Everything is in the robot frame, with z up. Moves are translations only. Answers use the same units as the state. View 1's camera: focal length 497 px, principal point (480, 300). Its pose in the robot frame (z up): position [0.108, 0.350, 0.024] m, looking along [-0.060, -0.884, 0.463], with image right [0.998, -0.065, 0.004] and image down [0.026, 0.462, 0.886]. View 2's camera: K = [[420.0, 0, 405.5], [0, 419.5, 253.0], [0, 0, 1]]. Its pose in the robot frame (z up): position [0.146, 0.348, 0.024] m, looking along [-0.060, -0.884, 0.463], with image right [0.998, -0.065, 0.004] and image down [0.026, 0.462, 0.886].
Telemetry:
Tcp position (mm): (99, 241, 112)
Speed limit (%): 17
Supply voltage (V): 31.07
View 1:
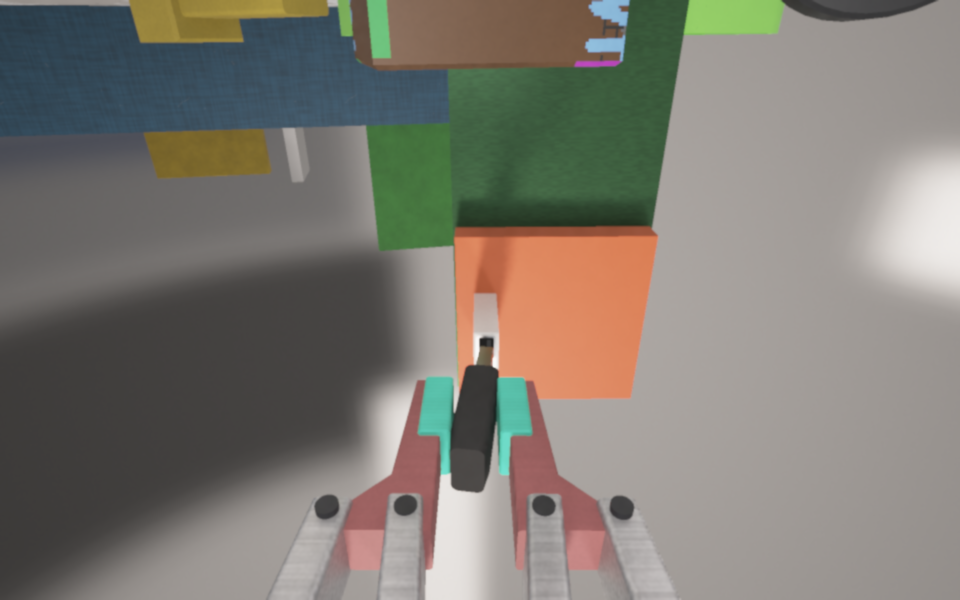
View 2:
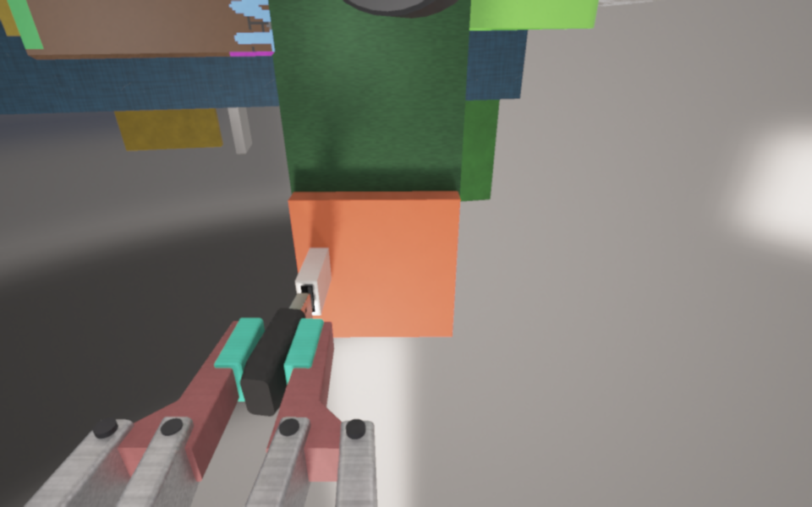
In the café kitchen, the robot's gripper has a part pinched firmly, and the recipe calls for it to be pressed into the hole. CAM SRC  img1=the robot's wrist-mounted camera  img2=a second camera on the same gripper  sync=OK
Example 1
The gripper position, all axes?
(99, 241, 112)

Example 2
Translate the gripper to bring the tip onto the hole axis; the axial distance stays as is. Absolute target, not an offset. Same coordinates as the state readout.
(99, 241, 112)
